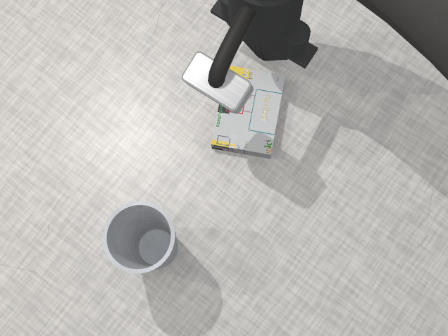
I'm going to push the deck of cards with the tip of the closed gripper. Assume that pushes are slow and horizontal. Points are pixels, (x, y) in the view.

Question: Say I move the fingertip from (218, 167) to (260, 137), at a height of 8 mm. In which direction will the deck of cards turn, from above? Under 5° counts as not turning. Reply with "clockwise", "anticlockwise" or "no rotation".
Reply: anticlockwise
